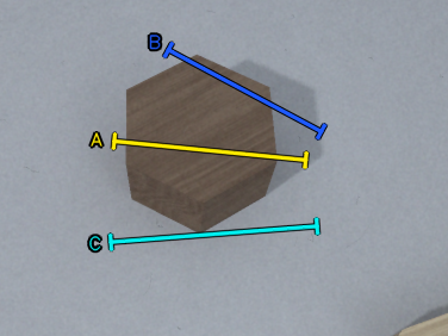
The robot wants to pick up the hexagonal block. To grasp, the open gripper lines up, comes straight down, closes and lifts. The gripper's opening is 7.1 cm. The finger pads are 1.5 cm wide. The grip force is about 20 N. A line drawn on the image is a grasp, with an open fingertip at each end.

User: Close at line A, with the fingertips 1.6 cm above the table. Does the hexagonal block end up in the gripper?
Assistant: Yes
